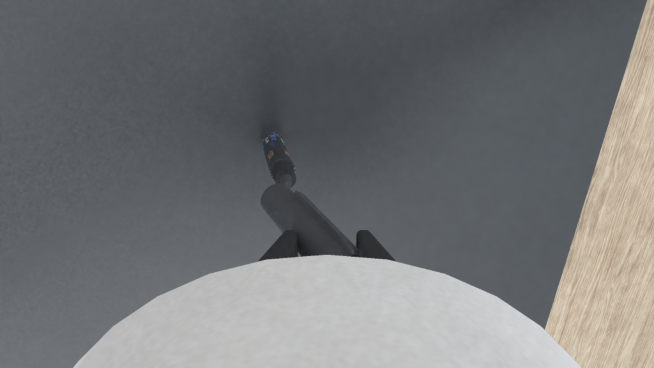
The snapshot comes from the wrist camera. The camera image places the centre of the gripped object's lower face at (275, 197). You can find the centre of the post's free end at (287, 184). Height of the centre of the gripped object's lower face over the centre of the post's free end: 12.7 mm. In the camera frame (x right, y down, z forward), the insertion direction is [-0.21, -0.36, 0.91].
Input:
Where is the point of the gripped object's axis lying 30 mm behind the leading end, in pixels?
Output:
(311, 237)

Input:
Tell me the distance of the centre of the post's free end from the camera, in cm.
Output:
19.3 cm

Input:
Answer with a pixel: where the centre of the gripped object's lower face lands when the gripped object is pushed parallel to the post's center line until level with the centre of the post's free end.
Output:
(272, 186)

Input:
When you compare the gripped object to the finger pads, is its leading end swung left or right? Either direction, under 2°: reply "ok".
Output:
left

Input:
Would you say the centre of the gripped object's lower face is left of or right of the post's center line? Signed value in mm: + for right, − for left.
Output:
-6.5

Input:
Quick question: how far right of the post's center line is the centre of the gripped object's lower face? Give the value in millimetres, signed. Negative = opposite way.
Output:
-6.5

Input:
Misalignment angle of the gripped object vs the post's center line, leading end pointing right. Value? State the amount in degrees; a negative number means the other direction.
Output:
-15.2

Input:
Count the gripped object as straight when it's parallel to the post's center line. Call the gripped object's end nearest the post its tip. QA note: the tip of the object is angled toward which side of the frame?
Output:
Left

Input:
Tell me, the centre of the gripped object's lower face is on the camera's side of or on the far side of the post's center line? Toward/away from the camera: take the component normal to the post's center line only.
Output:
camera's side

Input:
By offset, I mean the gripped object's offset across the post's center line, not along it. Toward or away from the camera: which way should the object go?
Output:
Away from the camera

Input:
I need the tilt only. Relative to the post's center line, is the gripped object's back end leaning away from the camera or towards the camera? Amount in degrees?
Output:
away, 13.2°

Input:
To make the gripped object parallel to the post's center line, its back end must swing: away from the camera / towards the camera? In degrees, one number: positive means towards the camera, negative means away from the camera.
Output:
13.2
